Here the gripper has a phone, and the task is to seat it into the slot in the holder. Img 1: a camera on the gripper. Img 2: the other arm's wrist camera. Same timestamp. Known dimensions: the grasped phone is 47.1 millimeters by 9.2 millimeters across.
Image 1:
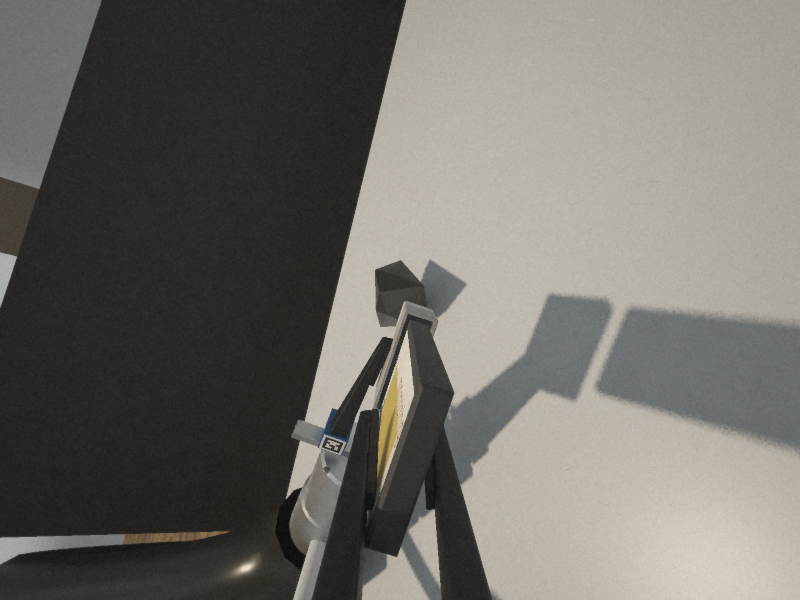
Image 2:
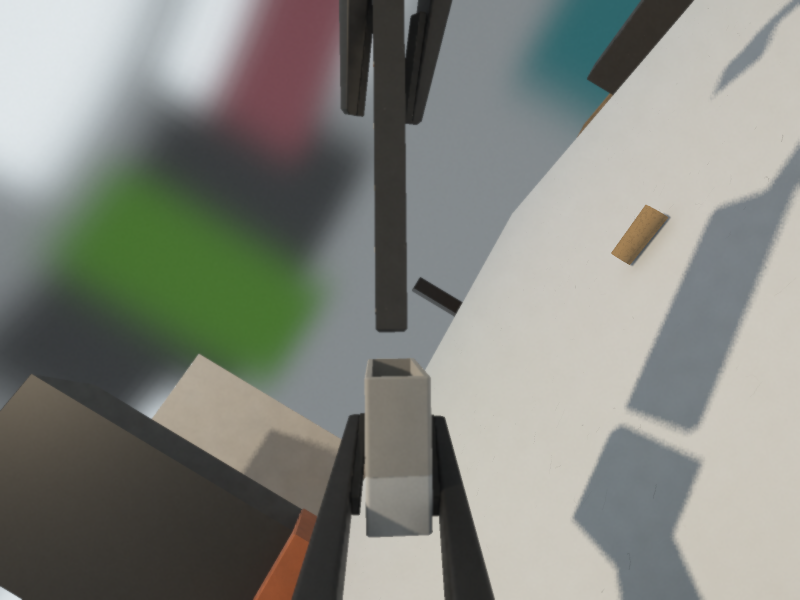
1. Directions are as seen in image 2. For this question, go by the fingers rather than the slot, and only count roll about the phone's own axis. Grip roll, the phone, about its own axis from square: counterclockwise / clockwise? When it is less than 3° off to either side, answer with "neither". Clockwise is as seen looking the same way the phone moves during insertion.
Clockwise
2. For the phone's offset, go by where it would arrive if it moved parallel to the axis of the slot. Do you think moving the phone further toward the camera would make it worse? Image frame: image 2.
No
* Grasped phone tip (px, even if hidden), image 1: [403, 367]
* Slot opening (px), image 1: [405, 365]
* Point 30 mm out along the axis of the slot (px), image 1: [406, 381]
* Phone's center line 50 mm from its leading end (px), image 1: [405, 398]
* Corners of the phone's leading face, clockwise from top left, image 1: [411, 321], [425, 326], [396, 411], [382, 407]
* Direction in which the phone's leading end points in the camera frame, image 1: [-0.01, -0.11, 0.99]
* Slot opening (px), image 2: [394, 366]
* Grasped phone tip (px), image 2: [389, 329]
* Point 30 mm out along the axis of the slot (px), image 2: [393, 275]
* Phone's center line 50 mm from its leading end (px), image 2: [387, 182]
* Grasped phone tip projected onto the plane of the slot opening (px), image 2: [389, 365]
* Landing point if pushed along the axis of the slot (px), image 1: [403, 361]
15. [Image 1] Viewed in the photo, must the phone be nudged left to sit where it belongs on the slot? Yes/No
No
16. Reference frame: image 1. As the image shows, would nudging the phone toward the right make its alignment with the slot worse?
No
